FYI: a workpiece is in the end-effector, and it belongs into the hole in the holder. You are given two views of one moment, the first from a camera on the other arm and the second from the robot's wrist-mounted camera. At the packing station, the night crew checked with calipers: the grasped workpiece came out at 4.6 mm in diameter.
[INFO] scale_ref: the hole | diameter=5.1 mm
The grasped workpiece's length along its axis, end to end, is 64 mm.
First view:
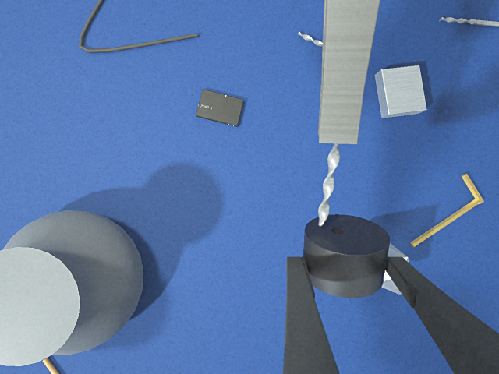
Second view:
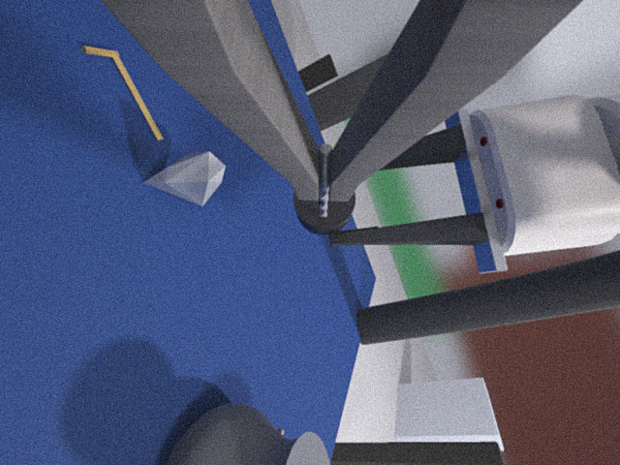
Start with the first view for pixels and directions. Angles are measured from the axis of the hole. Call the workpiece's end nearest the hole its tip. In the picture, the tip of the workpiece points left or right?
left

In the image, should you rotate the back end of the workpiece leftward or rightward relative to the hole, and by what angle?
Leftward, 6°
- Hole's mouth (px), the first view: (337, 231)
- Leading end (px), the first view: (321, 223)
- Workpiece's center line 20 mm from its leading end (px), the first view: (329, 179)
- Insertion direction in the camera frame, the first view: [0.01, 0.93, 0.37]
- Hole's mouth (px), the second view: (323, 204)
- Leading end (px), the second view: (322, 215)
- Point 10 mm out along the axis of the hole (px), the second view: (323, 198)
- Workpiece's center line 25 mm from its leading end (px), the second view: (323, 196)
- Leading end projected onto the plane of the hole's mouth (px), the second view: (322, 216)
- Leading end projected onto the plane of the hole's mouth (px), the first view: (320, 230)
